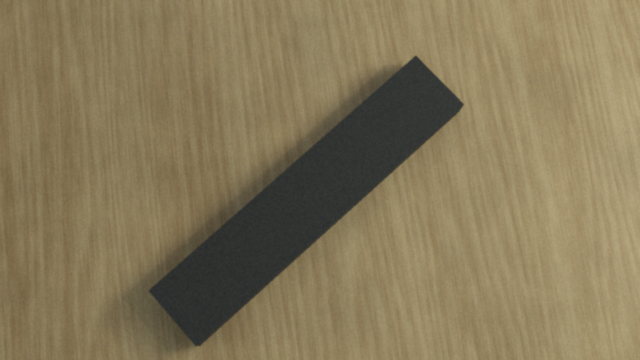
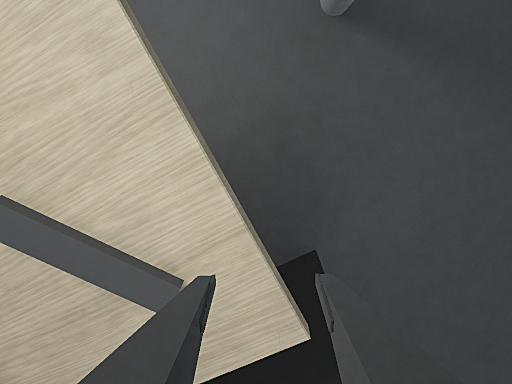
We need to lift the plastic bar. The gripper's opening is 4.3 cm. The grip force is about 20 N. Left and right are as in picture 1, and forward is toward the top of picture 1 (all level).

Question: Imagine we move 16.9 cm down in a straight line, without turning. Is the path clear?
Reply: Yes
